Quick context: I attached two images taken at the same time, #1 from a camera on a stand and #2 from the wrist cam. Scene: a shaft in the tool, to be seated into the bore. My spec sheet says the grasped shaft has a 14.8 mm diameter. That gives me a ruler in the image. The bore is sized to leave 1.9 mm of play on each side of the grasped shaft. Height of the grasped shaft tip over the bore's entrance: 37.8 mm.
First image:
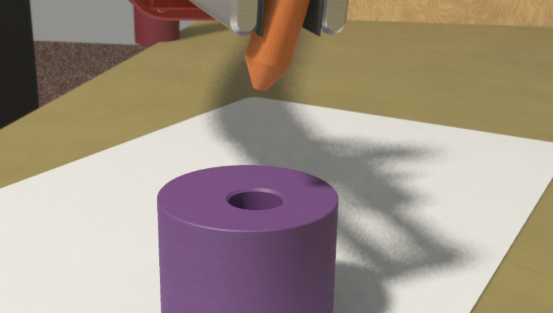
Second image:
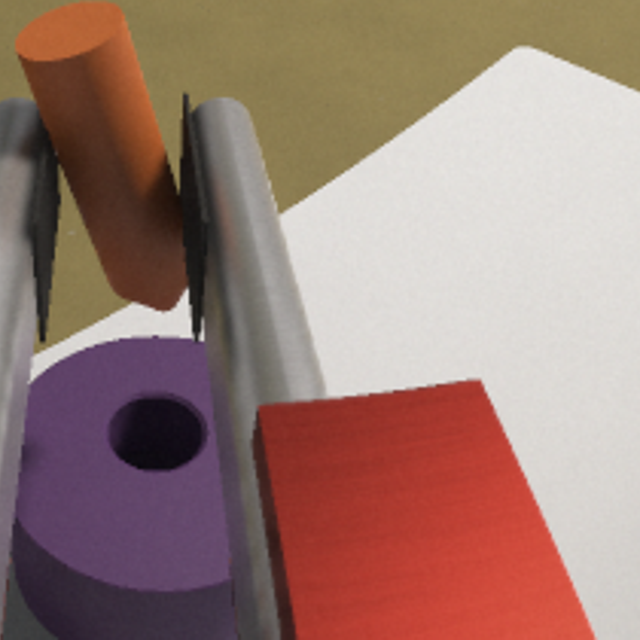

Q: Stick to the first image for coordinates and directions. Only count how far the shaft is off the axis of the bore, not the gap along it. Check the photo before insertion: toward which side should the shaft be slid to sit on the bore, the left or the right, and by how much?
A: The left, 0.7 mm

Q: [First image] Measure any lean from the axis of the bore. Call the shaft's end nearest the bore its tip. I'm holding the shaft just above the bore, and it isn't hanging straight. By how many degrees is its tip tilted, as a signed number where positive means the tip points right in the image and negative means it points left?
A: -16°

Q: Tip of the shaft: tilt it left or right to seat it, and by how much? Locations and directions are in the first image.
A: Right by 16°

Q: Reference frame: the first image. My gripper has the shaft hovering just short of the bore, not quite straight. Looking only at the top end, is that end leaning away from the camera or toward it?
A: Away from the camera.

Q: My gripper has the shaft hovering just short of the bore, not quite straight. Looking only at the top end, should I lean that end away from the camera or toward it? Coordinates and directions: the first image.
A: Toward the camera.

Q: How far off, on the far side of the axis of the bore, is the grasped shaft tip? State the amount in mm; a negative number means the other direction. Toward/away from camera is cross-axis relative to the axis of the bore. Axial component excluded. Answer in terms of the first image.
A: -0.8
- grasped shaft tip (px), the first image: (259, 89)
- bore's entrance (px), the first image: (255, 198)
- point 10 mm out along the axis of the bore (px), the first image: (256, 170)
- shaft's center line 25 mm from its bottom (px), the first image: (281, 12)
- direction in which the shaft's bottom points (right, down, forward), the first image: [-0.28, 0.94, 0.19]
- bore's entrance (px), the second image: (155, 430)
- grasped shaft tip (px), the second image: (166, 302)
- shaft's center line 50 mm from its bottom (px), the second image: (77, 55)
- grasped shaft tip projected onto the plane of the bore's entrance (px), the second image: (153, 426)
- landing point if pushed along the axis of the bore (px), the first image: (257, 199)
